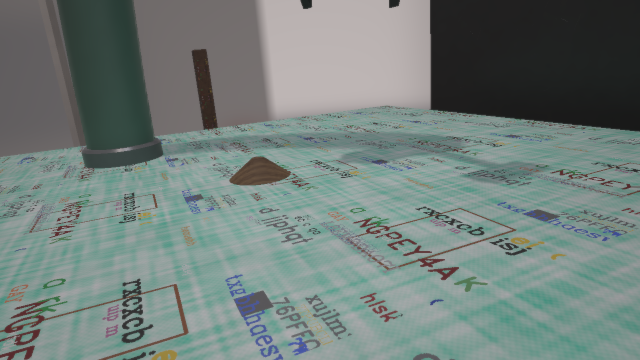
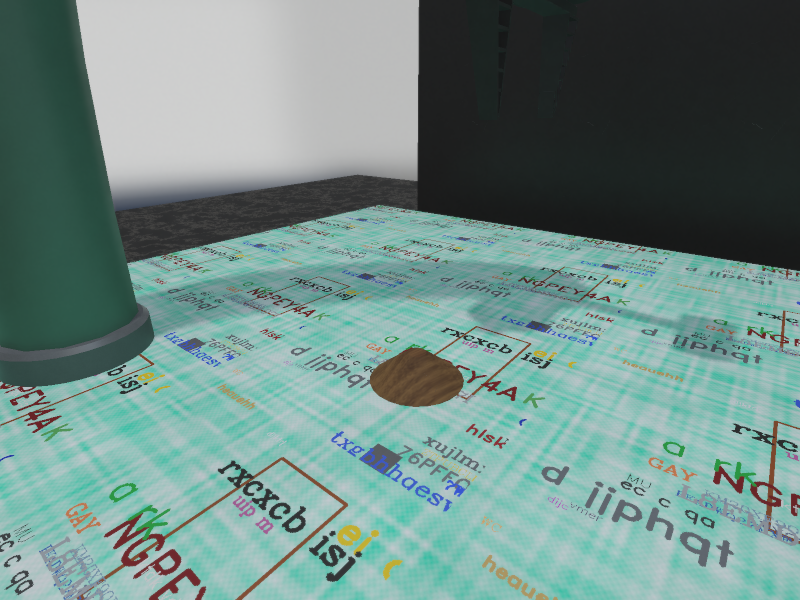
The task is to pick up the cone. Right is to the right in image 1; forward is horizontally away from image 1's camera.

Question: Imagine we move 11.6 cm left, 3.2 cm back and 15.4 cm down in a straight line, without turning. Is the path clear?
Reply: No
